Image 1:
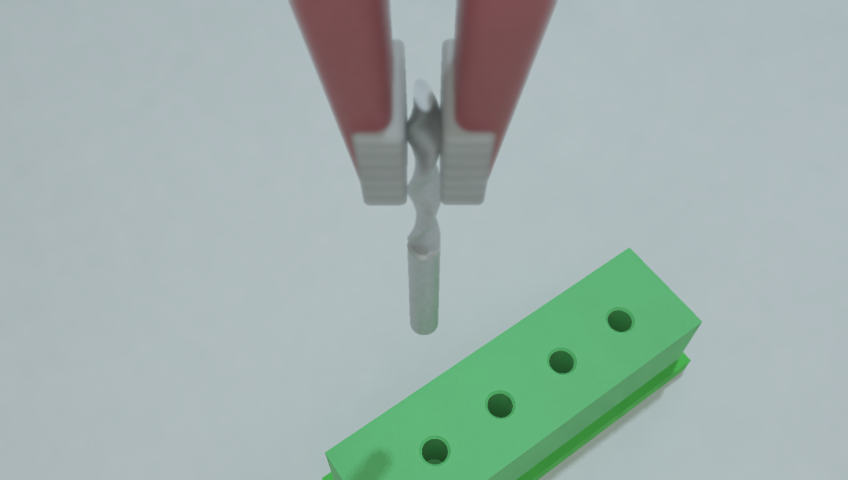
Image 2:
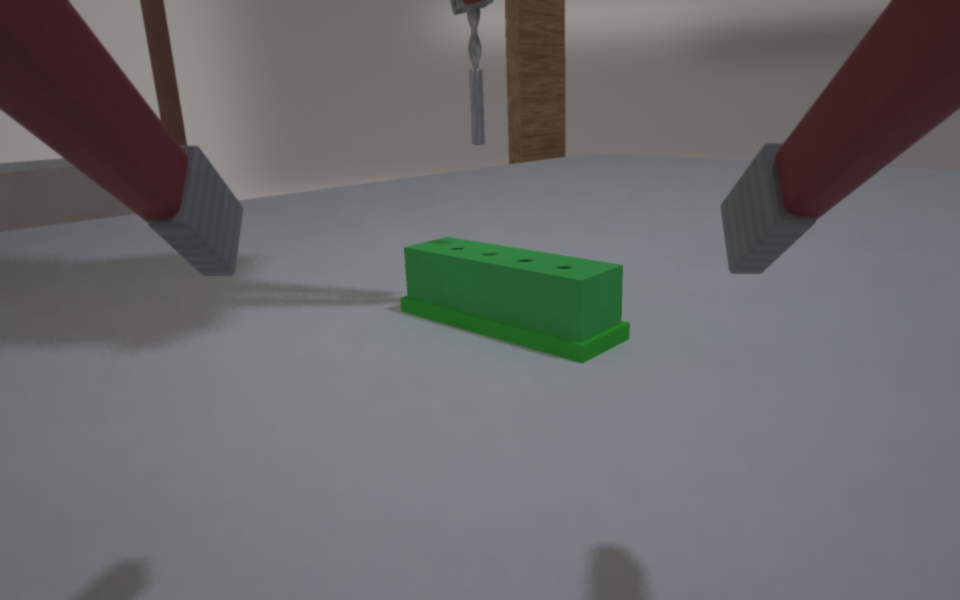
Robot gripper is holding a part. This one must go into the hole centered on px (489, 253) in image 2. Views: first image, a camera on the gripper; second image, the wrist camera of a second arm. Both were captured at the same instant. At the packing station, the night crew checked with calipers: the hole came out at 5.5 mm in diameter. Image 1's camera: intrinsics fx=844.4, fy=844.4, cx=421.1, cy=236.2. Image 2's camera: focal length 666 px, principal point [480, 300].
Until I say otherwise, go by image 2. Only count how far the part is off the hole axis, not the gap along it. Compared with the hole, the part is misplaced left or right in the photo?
Left

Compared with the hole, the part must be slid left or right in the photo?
Right

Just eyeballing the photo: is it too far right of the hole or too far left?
It's too far left.

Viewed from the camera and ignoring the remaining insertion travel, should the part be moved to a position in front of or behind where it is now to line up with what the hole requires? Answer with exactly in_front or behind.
in_front

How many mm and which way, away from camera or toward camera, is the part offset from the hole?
16.0 mm away from the camera.
